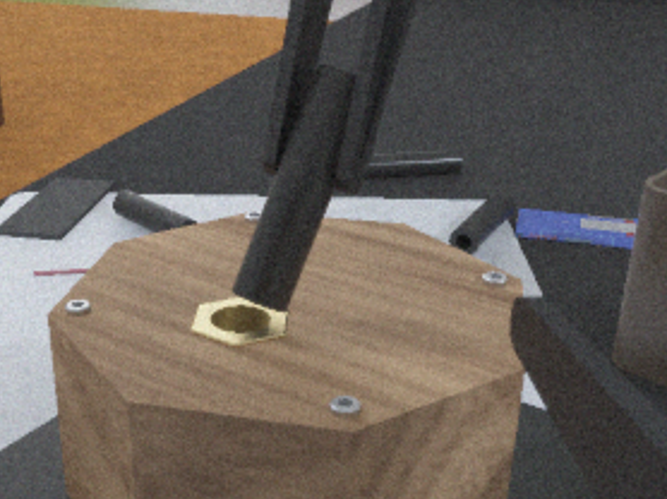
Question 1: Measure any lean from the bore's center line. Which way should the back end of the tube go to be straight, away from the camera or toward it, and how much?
Toward the camera, 17 degrees.
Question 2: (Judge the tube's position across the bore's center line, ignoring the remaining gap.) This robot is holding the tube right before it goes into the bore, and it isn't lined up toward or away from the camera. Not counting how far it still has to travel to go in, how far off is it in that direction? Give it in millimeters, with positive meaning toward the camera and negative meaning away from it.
+2.4 mm
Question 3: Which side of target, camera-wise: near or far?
Near.
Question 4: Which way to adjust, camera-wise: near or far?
Far.
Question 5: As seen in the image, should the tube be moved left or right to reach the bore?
Left
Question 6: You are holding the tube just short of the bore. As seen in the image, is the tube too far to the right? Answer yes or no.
Yes
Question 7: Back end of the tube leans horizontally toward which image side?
Right
